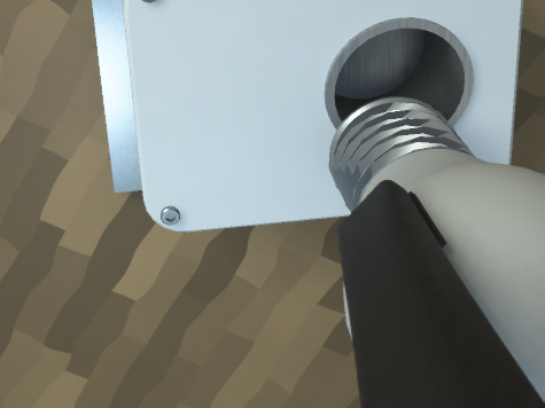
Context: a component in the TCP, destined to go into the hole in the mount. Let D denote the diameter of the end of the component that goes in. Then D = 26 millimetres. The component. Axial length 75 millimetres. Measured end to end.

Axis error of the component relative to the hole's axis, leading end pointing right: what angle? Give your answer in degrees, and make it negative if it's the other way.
0
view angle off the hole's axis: 29°
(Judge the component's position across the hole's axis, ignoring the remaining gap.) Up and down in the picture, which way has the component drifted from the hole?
Down
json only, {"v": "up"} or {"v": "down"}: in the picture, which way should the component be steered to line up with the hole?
{"v": "up"}
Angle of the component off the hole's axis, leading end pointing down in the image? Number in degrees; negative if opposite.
0
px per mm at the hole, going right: 4.8
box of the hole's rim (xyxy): [335, 28, 464, 147]
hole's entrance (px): (399, 89)
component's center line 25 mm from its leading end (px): (426, 209)
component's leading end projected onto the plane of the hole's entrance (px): (383, 141)
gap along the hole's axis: 3.9 mm
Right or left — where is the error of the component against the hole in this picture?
Left
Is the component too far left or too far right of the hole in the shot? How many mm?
Left, 1.8 mm
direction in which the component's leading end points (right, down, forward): [0.00, -0.42, 0.91]
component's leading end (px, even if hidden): (388, 149)
